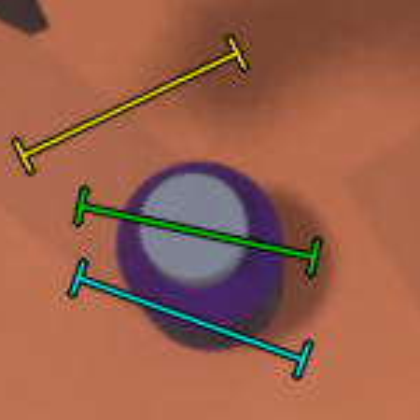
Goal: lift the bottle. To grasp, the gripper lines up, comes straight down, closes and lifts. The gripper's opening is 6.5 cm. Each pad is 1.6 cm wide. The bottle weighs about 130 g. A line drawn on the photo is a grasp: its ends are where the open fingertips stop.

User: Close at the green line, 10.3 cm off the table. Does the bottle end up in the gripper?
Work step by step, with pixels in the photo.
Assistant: Open fingertips: (81, 206) and (313, 257)
Way in: clear.
The fingers overlap it by 2.1 cm from their tips.
Width at the pads: 2.8 cm
Once gripped, the pads press on it head-on.
Weight: about 130 g
Center of mass: (204, 258), 0.1 cm horizontally from the middle of where it's gripped
The pads can hold that.
Answer: Yes
